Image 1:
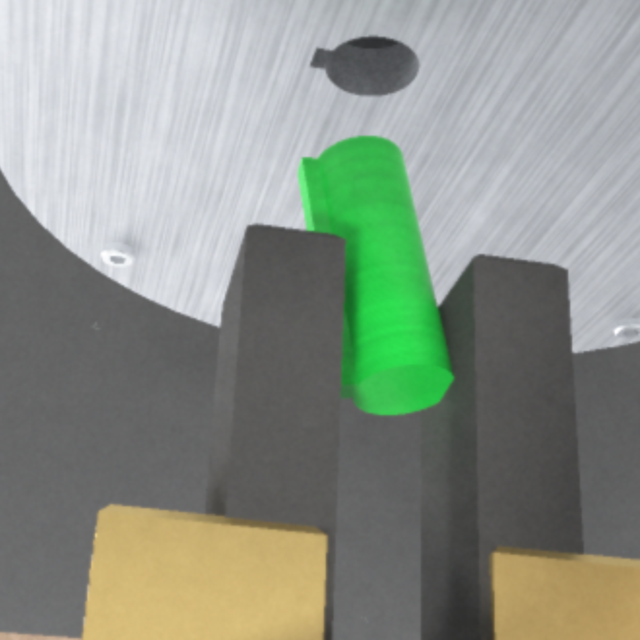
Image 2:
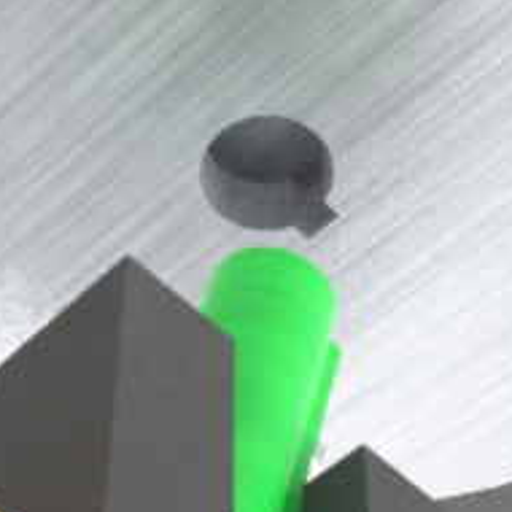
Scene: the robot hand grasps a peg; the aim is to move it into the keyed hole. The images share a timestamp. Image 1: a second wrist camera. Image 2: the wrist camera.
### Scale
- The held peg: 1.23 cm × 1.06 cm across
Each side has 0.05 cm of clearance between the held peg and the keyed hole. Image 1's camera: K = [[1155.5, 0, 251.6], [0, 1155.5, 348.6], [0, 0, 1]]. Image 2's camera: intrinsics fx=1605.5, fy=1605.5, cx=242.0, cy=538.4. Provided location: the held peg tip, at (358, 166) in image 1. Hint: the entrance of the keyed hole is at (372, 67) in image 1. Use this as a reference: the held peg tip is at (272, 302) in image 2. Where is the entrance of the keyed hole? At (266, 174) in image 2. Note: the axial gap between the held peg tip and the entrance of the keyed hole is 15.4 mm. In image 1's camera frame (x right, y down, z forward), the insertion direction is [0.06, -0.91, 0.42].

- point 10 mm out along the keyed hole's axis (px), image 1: (370, 135)
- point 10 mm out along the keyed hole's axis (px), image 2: (267, 242)
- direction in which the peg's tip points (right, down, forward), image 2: [0.21, -0.69, 0.69]
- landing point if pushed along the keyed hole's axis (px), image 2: (270, 194)
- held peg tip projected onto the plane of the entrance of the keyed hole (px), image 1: (361, 59)
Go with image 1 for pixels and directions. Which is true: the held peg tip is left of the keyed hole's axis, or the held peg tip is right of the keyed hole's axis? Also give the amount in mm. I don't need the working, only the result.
1.3 mm left
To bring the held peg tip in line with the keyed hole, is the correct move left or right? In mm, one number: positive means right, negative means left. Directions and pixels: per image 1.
+1.3
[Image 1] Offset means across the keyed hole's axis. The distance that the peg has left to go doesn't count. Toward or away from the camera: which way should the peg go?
Away from the camera
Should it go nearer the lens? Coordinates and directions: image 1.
No
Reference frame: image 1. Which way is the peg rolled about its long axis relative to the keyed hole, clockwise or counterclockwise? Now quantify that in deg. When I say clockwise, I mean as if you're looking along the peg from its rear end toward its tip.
2 degrees counterclockwise
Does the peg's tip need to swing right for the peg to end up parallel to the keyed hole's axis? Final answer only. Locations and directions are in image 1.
yes
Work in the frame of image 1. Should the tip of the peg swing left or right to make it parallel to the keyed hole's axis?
right
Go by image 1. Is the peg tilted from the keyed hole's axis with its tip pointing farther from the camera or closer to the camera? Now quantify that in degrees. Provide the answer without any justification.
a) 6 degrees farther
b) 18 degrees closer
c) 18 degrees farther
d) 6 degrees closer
a
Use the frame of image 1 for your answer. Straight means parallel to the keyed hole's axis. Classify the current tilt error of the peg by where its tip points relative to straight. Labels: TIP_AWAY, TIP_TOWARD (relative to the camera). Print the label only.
TIP_AWAY
